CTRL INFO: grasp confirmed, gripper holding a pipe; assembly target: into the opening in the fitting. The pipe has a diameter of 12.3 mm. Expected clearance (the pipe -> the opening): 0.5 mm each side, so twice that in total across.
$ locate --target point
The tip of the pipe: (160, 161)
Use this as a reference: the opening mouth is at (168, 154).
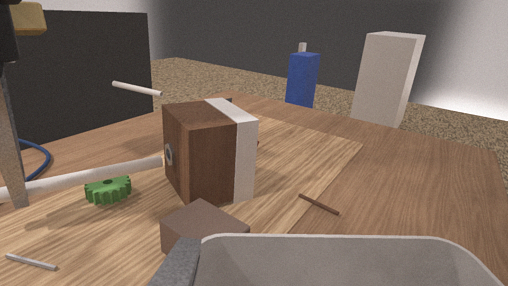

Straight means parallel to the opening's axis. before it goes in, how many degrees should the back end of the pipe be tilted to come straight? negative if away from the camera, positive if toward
-3°
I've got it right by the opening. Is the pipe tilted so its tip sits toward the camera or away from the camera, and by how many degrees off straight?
Tip away from the camera, 3°
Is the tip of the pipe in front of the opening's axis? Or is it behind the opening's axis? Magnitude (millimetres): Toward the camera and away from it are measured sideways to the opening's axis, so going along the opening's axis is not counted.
Hard to tell from this view: somewhere between 0.0 mm and 17.0 mm behind. A closer look or another angle would help.
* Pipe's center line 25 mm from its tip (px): (135, 166)
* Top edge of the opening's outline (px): (167, 148)
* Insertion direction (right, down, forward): [0.85, -0.16, 0.50]
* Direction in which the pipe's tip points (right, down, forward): [0.82, -0.18, 0.54]
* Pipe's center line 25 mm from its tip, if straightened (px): (135, 165)
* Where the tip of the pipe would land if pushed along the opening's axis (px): (168, 159)
